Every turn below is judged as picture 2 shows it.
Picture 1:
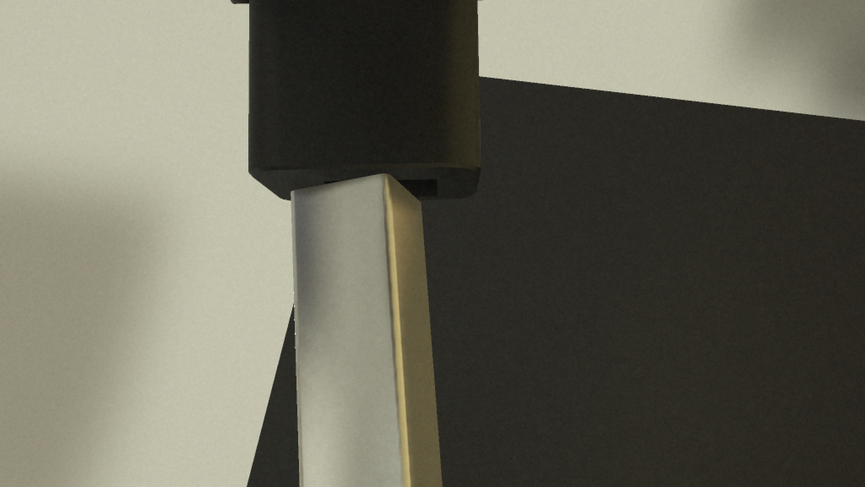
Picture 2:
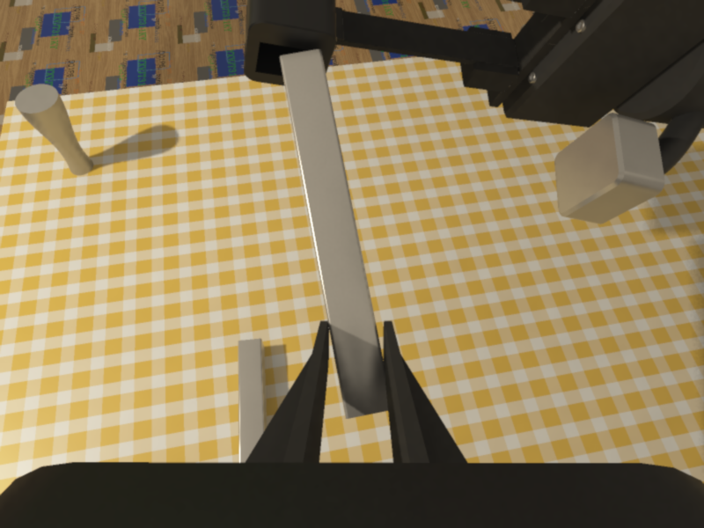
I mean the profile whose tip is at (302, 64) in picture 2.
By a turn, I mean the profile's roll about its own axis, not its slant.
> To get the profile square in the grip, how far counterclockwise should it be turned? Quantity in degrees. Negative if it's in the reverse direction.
0
